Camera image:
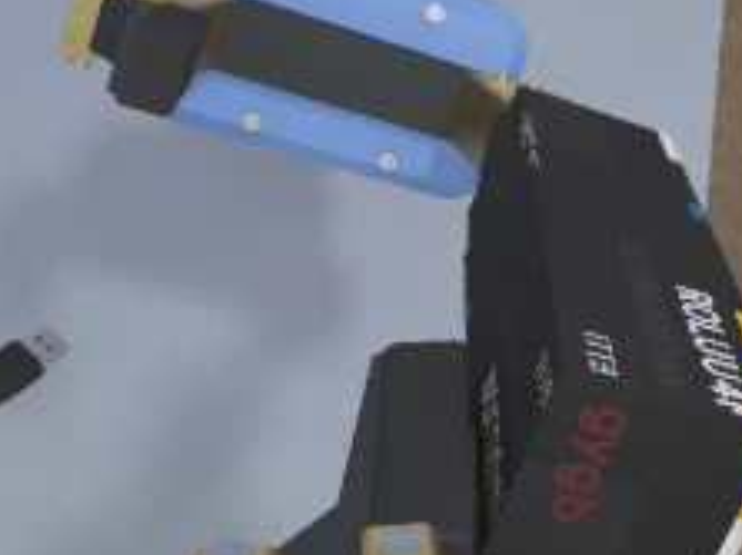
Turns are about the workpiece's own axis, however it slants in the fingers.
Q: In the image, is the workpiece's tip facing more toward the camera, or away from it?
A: away

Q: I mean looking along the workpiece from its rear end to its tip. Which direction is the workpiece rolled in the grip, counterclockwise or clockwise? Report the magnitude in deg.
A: clockwise, 22 degrees
